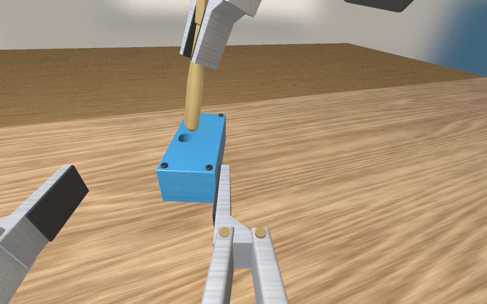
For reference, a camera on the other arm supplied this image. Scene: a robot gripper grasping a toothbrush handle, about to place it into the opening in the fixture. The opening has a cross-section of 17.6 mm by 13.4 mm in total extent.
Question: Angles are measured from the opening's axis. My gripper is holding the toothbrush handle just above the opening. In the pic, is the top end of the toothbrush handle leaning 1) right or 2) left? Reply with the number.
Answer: 1
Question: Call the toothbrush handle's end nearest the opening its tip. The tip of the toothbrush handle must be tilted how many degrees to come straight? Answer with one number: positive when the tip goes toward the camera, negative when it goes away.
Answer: +4°
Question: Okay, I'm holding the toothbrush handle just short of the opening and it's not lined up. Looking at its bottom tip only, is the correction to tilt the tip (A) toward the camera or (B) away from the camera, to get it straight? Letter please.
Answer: A
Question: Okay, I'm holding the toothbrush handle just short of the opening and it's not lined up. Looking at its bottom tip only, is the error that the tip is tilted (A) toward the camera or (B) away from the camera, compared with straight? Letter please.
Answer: B
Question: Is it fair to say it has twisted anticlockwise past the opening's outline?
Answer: Yes
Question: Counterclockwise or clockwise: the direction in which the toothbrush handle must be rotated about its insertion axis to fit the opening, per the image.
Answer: clockwise
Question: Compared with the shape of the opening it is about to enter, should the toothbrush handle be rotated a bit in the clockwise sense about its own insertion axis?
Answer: Yes
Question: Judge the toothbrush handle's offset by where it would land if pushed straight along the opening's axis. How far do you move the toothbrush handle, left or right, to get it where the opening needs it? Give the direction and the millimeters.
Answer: 6.6 mm left
